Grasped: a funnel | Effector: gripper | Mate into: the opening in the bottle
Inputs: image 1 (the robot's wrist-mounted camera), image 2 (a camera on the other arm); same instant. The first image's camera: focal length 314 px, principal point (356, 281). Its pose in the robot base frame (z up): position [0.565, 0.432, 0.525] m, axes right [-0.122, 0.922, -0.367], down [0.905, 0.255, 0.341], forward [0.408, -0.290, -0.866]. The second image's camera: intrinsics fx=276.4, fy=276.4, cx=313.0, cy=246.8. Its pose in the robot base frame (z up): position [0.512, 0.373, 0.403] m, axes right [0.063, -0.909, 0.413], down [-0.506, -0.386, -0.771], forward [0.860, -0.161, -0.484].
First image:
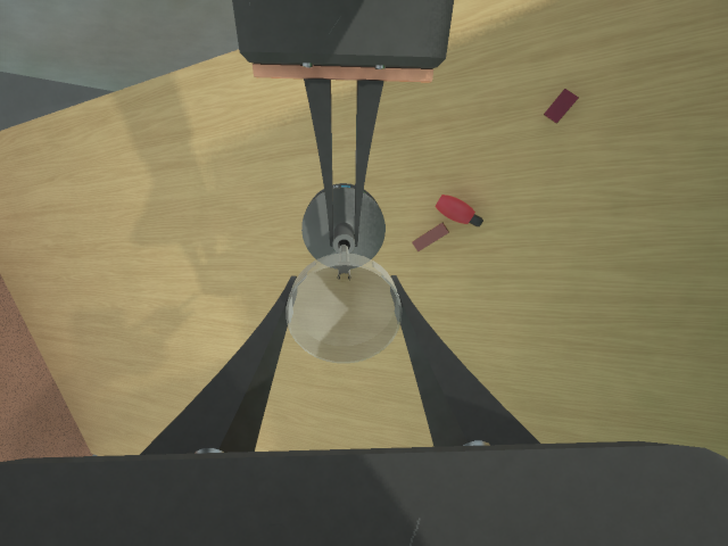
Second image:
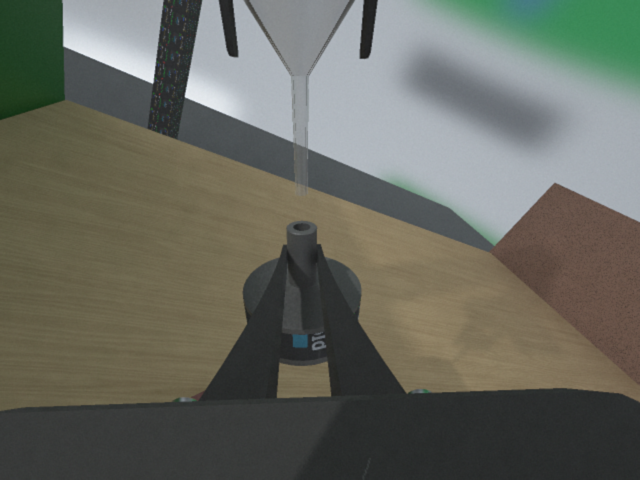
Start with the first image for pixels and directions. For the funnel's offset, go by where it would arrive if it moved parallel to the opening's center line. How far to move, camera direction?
3.7 mm away from the camera.
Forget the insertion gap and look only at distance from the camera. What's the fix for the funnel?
Move it away from the camera.
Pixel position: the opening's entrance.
(343, 245)
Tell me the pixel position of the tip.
(343, 248)
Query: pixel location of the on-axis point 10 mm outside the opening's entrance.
(344, 250)
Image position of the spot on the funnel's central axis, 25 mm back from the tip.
(344, 264)
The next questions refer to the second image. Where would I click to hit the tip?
(301, 193)
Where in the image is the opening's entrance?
(301, 226)
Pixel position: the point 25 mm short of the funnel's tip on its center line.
(300, 130)
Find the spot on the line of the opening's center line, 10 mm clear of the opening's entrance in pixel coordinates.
(301, 206)
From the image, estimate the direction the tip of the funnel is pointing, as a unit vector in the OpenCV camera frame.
[-0.01, 0.86, 0.51]
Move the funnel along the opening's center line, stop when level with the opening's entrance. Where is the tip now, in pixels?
(301, 230)
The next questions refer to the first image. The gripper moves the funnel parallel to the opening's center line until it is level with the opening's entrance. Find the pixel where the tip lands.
(343, 239)
